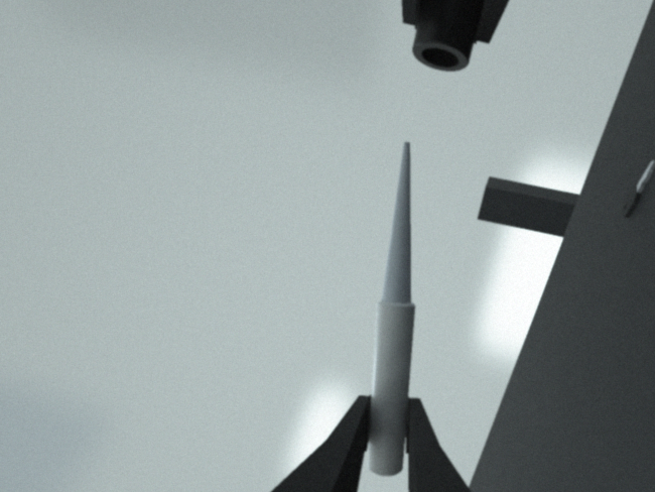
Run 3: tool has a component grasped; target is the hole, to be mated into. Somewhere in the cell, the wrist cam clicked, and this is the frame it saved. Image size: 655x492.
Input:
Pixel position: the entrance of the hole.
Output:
[440, 58]

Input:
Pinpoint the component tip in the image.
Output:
[407, 142]

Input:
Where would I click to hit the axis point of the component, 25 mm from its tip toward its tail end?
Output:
[401, 219]

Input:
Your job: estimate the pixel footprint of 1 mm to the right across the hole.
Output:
3.1

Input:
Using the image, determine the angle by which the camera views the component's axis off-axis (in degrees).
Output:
76

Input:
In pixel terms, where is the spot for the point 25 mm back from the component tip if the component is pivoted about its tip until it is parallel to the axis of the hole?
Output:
[389, 218]

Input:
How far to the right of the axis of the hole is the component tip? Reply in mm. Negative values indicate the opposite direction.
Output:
-4.3

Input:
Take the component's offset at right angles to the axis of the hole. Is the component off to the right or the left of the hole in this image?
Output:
The left

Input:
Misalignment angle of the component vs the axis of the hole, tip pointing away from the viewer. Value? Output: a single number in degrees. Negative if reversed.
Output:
0

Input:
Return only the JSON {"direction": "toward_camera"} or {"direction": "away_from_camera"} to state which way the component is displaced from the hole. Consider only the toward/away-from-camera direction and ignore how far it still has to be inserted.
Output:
{"direction": "toward_camera"}

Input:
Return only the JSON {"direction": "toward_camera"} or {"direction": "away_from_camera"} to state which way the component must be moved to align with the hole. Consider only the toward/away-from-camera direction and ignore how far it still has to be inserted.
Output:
{"direction": "away_from_camera"}

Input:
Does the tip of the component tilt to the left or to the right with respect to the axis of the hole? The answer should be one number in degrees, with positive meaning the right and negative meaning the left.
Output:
-10

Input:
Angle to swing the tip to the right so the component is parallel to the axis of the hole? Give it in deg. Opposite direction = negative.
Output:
10

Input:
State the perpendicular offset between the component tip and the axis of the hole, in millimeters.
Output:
4.5
